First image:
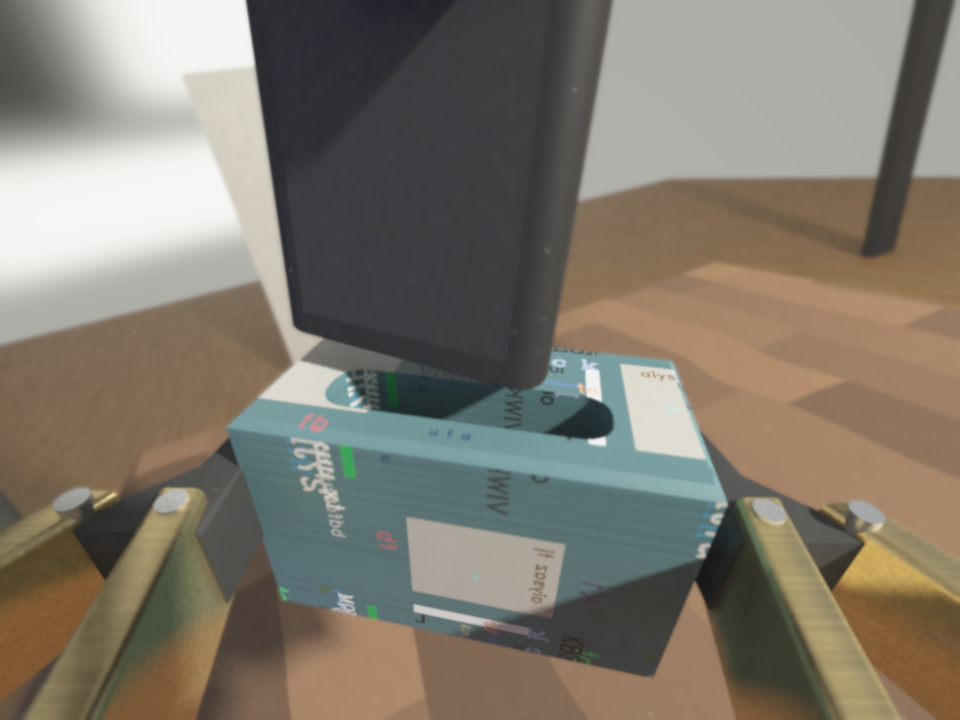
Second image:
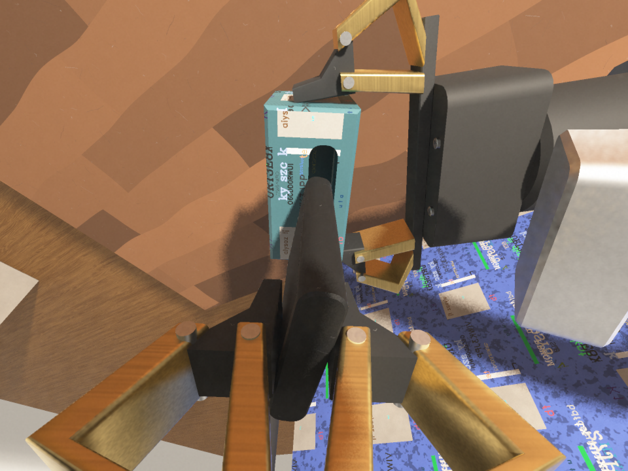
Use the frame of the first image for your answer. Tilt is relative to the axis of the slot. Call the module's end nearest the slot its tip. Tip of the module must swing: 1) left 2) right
2

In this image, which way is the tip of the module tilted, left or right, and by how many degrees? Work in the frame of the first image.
Left, 2.8 degrees

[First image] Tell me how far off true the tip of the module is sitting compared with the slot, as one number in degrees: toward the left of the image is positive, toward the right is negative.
2.8°

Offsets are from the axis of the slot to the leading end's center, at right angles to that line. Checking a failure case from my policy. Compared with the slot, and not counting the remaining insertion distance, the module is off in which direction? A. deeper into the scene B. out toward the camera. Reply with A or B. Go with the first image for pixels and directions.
A

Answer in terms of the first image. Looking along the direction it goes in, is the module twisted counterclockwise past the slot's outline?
No.

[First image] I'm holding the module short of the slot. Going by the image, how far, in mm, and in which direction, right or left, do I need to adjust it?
9.2 mm, right

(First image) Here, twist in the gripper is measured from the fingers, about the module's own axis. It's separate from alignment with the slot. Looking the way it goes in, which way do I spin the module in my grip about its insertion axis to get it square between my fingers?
Counterclockwise
